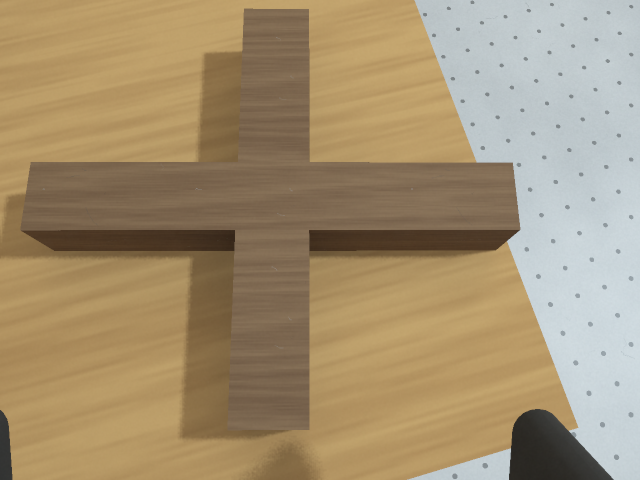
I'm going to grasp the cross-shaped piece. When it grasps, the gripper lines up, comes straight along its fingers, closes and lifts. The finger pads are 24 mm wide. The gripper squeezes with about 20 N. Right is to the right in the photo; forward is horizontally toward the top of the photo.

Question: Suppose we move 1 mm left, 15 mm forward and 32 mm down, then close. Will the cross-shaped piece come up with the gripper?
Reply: No
